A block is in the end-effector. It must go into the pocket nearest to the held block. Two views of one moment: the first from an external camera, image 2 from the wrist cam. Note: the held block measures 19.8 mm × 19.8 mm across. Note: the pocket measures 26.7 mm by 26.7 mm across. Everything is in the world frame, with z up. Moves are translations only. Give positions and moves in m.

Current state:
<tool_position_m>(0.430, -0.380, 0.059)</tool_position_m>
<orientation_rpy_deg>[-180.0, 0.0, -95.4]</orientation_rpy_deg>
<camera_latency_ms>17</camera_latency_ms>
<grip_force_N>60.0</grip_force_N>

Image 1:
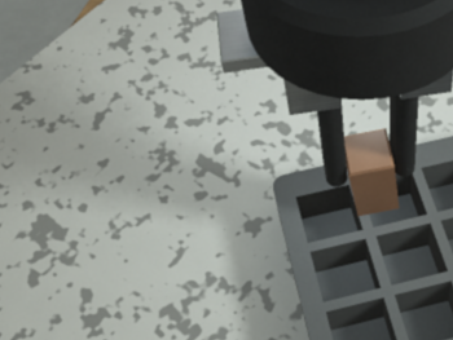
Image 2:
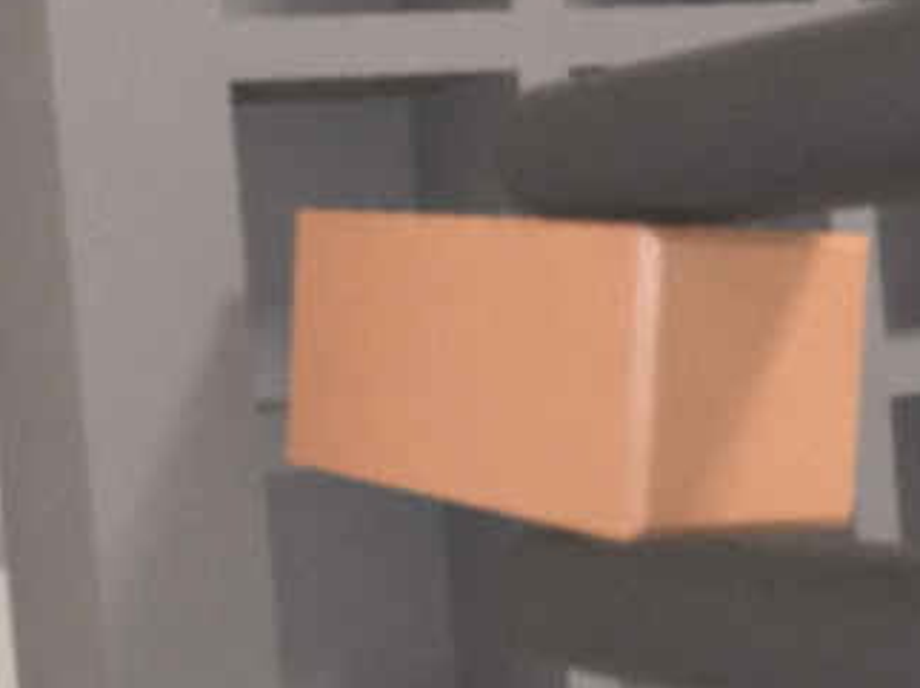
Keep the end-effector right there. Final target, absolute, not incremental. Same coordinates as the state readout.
(0.430, -0.380, 0.059)
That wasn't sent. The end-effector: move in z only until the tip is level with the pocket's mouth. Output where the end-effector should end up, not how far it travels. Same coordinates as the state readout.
(0.430, -0.380, 0.056)
